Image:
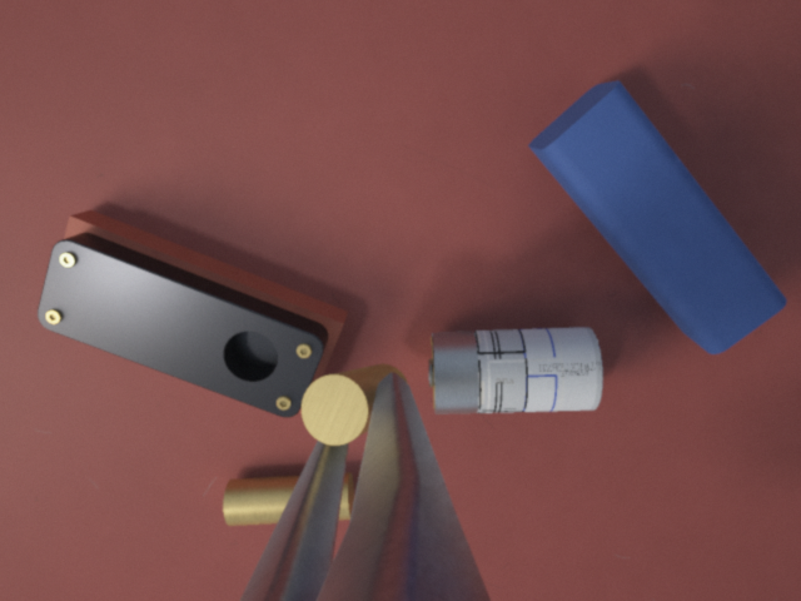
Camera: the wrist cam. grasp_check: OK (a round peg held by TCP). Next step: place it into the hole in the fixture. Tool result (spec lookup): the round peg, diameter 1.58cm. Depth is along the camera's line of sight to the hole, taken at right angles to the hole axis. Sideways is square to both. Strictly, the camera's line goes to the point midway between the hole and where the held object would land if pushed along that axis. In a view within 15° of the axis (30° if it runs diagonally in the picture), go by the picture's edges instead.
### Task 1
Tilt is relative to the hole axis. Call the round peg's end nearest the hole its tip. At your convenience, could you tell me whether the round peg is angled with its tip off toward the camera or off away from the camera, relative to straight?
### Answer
Away
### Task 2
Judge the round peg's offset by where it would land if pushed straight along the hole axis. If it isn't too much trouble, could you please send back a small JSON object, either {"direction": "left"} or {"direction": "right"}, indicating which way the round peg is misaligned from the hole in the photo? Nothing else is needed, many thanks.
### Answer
{"direction": "right"}
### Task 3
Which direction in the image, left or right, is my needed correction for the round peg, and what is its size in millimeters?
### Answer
Left, 40.3 mm
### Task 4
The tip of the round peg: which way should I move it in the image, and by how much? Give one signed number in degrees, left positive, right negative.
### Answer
18°
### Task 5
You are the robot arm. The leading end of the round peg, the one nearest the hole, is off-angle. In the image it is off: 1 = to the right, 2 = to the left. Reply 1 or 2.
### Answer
1
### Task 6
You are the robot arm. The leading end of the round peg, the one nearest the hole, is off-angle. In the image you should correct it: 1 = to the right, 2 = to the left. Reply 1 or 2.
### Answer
2
